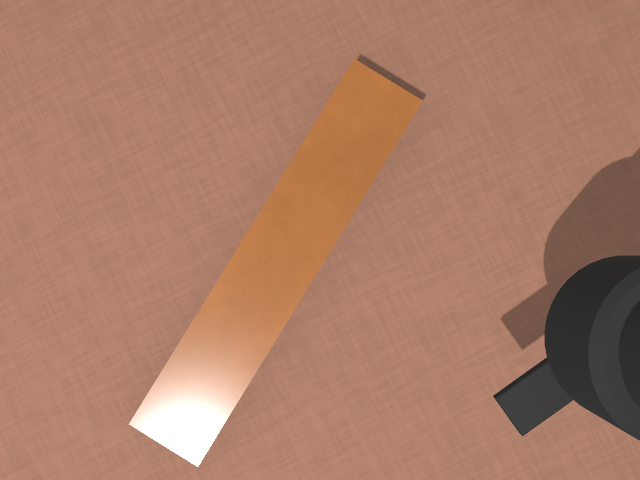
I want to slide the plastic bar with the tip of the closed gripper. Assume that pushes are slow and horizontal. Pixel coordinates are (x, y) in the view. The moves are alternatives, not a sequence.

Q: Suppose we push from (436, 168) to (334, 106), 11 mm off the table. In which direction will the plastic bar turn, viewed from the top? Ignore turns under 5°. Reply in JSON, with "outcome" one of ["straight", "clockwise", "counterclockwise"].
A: {"outcome": "counterclockwise"}

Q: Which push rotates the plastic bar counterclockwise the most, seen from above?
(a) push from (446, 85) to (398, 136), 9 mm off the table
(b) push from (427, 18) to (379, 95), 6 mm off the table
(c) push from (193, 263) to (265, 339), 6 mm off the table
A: (c)

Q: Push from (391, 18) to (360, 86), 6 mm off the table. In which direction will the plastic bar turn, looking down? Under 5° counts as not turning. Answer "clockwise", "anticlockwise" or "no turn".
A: no turn

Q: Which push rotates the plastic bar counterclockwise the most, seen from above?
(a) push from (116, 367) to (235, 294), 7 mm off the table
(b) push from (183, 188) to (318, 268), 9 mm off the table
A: (a)
